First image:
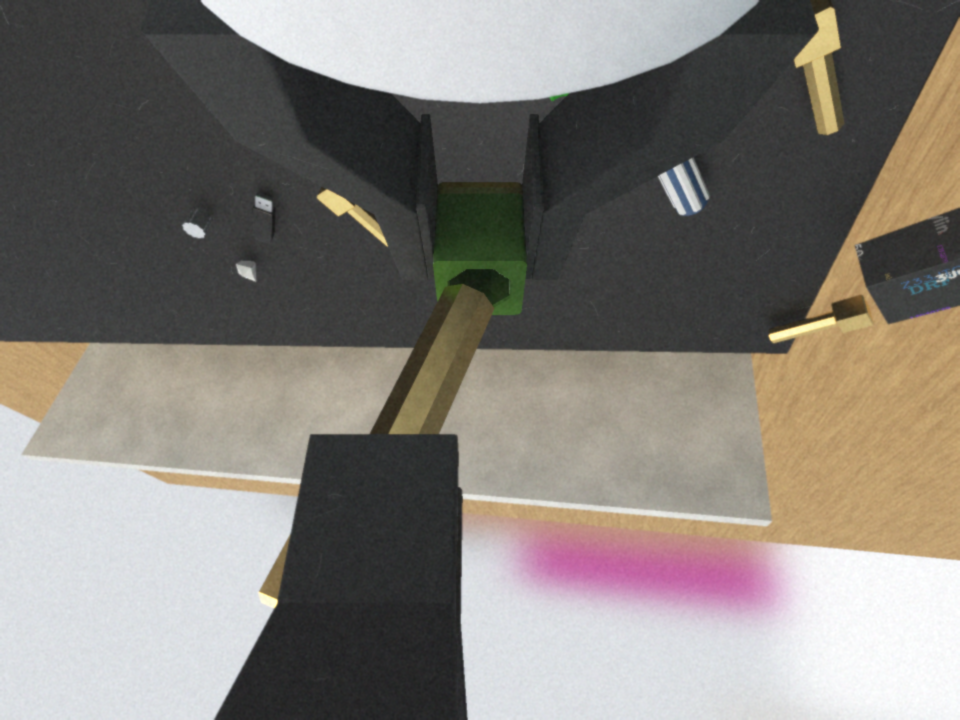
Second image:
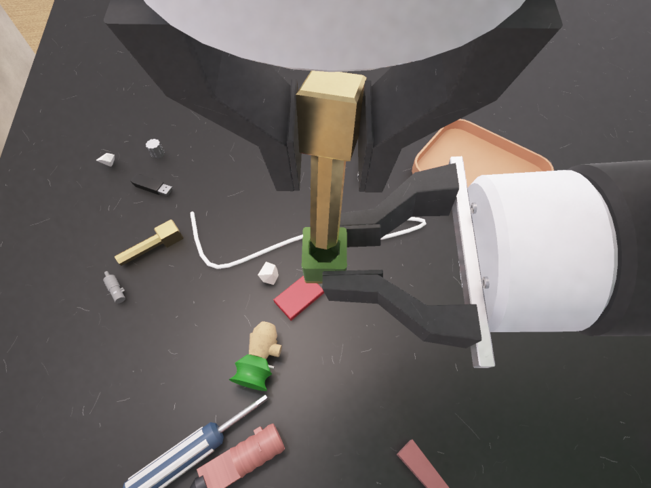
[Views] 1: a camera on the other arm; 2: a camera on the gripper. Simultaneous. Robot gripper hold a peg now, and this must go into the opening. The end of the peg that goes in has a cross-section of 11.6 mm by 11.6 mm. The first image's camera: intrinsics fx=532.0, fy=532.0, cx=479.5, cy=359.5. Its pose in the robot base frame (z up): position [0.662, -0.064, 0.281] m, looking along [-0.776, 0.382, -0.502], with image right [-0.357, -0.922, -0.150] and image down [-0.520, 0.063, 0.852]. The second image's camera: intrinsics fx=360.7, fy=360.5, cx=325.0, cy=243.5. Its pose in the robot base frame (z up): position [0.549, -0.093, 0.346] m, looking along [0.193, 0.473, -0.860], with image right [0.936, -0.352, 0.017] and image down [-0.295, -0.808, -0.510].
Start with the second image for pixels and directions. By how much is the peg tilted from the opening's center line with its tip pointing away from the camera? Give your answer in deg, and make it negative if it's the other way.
-20
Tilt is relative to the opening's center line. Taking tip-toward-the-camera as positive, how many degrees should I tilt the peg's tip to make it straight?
-20 degrees
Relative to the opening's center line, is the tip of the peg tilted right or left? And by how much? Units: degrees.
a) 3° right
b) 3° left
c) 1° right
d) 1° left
b
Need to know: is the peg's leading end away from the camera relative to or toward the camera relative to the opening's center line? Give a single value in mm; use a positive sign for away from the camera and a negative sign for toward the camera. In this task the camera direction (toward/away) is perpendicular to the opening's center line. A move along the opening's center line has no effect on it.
2.7
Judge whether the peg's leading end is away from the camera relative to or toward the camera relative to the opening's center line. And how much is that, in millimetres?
2.7 mm away
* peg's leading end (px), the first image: [467, 303]
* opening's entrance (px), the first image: [480, 289]
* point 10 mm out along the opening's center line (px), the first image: [480, 327]
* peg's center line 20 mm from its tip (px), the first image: [432, 377]
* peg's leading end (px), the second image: [324, 238]
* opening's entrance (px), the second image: [324, 247]
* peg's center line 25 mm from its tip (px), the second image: [326, 193]
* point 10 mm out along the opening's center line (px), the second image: [324, 238]
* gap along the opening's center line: 3.7 mm
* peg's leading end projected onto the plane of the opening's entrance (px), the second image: [324, 241]
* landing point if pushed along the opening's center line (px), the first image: [467, 289]
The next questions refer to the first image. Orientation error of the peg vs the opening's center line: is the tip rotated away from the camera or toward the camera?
away
